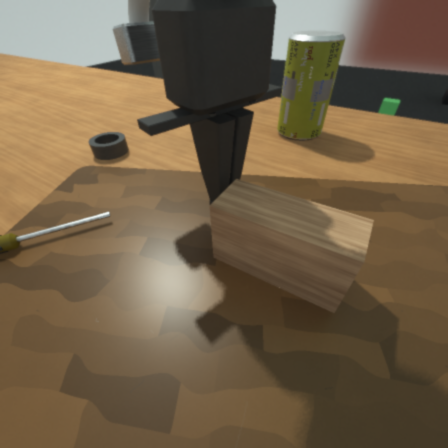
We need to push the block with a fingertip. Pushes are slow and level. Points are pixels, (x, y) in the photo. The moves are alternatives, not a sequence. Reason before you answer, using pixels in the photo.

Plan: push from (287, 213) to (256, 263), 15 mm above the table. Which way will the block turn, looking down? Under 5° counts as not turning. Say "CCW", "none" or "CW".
Center of mass: (282, 241)
Looking along the push, its line passes 11 mm right of the center of mass.
Pushing on the right turns it counterclockwise.
Answer: CCW

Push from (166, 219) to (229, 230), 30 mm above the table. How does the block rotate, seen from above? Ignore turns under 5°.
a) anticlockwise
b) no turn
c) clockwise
Center of mass: (282, 241)
Looking along the push, its line passes 1 mm right of the center of mass.
That leaves almost no lever to turn it.
Answer: b
